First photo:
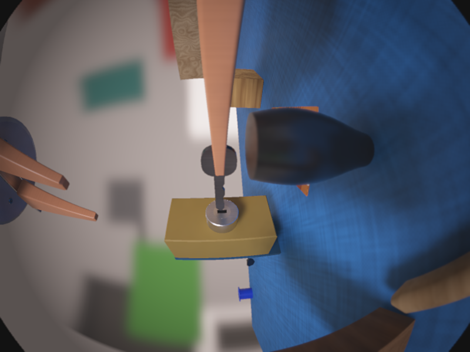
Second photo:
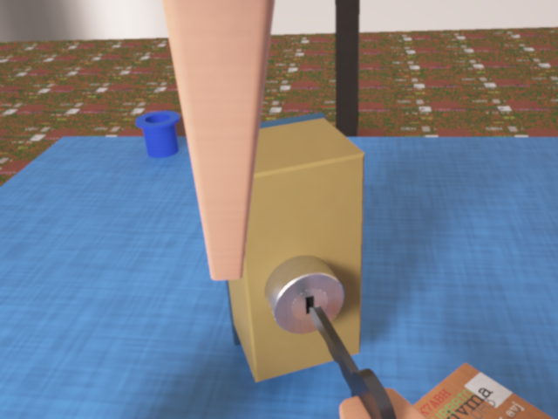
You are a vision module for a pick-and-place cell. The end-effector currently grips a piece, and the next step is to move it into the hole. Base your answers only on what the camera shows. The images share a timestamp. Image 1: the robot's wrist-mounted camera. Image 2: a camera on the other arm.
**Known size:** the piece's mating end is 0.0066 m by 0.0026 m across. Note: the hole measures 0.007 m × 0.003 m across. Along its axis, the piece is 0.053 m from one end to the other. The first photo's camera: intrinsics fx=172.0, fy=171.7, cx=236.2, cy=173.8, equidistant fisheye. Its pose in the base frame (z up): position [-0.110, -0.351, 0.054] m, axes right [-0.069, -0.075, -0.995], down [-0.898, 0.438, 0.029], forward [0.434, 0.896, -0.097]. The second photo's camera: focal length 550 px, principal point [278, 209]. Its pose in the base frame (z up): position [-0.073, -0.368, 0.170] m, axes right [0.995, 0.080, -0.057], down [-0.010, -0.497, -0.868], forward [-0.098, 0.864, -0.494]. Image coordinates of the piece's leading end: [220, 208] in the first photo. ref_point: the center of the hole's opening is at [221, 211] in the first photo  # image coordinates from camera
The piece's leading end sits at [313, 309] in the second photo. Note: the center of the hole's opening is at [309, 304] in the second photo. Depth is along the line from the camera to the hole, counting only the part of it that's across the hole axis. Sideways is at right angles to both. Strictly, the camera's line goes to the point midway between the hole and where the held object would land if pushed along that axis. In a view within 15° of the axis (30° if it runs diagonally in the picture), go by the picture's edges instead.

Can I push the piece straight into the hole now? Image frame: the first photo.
No. Move the piece 0.8 mm to the right. Then slide it straight in.
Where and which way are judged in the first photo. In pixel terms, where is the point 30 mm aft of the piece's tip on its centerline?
[219, 178]
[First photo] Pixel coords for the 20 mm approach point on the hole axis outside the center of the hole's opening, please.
[221, 193]
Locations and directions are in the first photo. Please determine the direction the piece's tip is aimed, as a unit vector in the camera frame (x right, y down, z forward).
[-0.04, 0.74, 0.67]
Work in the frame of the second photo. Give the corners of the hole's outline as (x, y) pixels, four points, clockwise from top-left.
[305, 297], [313, 295], [314, 312], [305, 314]
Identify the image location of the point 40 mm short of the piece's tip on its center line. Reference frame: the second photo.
[367, 402]
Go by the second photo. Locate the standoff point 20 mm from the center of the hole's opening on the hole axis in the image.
[333, 345]
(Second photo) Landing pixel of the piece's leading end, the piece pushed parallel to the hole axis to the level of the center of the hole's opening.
[309, 302]
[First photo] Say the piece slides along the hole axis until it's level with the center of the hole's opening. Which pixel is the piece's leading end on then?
[220, 211]
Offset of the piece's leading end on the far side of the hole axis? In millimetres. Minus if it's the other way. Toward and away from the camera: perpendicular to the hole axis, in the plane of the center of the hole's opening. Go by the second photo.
-0.8
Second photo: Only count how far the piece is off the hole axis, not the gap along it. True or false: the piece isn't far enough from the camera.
True
